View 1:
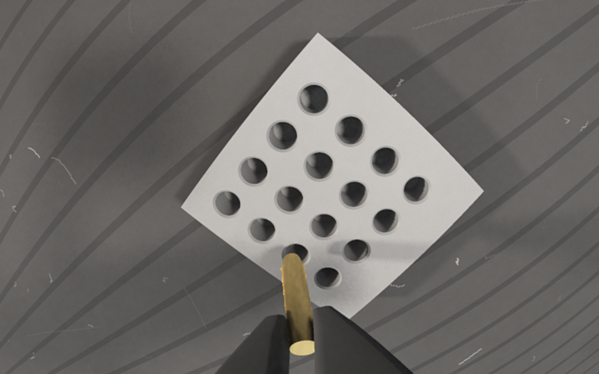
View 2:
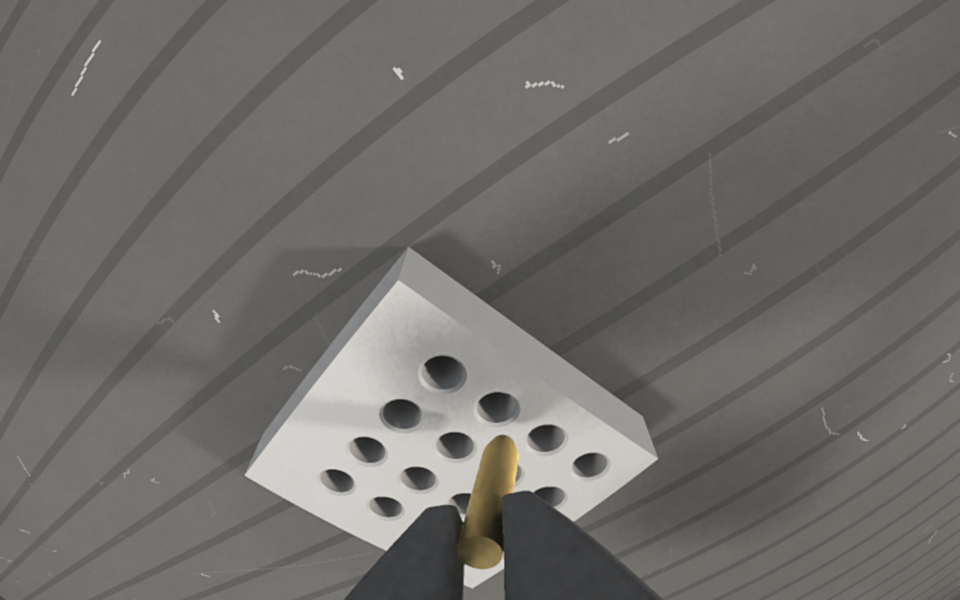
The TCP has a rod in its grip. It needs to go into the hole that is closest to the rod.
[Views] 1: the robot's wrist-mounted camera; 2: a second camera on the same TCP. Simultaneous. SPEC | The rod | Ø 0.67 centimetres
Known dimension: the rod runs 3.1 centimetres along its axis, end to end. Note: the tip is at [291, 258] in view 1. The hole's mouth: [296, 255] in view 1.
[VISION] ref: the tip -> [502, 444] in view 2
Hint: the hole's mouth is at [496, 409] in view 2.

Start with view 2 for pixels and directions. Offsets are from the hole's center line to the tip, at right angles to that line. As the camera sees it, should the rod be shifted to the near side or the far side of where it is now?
the near side

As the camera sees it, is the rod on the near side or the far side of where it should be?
the far side

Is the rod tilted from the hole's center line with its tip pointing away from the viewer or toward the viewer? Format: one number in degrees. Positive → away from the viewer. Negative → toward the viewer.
13

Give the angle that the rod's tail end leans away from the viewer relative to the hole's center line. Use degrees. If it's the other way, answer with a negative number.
-13

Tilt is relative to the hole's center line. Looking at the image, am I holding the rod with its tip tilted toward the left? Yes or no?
No

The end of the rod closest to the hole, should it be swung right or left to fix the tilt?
It should be swung left.
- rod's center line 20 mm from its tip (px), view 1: [298, 311]
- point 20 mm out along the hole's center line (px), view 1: [292, 293]
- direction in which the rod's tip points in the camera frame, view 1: [-0.12, -0.51, 0.85]
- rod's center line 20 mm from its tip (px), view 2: [489, 507]
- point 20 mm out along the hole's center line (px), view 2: [500, 483]
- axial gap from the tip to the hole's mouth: 7.0 mm
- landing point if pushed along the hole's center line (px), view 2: [501, 421]
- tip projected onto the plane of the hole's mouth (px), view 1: [292, 247]

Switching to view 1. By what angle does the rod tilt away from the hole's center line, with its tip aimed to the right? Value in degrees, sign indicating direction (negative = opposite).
-10

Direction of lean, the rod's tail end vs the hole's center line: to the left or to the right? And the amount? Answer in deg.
10° right
